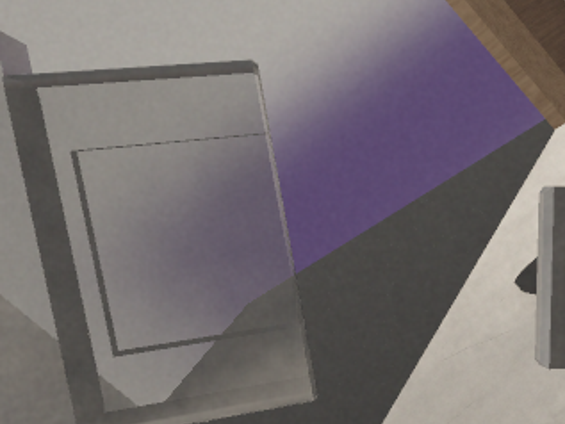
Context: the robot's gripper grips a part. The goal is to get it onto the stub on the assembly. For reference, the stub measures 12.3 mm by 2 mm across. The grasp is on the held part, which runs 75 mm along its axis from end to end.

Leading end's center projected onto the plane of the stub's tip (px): [490, 234]
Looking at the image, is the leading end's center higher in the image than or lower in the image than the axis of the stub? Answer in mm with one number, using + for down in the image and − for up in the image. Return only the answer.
-3
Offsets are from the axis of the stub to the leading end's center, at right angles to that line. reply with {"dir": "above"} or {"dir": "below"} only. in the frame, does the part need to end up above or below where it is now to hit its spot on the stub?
{"dir": "below"}
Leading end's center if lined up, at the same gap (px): [312, 276]
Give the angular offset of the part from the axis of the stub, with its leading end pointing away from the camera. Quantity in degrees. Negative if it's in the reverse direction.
-6
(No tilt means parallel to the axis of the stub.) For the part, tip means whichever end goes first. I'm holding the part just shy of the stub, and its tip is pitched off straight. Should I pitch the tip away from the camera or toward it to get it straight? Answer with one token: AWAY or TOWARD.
AWAY
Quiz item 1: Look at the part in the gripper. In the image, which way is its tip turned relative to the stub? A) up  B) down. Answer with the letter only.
A
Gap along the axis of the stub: 14 mm
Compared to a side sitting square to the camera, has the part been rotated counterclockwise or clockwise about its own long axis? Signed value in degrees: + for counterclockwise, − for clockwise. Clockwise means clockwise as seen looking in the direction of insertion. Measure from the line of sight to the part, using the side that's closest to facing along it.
-3
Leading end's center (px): [286, 229]
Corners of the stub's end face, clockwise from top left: [538, 193], [543, 193], [539, 361], [534, 359]
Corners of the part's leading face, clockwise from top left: [256, 57], [319, 402], [311, 373], [257, 72]
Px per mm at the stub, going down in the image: 14.8
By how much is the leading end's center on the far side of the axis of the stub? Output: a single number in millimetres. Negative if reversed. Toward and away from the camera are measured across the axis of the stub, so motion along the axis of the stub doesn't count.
+12
